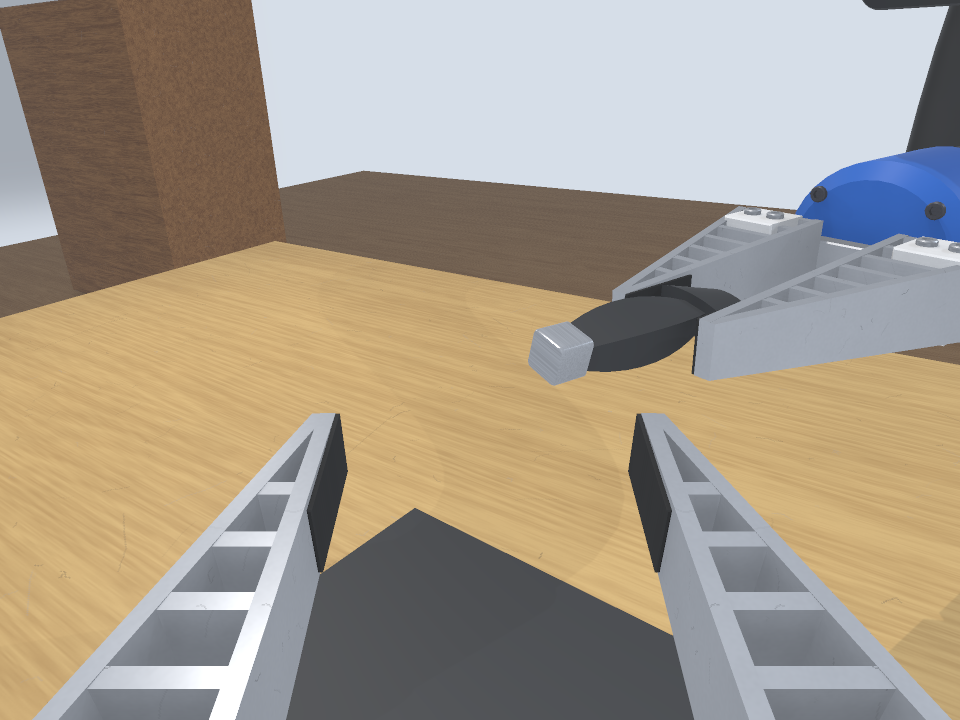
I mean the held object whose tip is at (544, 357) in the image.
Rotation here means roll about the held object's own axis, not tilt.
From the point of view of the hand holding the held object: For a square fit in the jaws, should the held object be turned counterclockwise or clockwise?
clockwise
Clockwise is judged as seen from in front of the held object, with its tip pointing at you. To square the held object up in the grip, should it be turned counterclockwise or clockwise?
counterclockwise
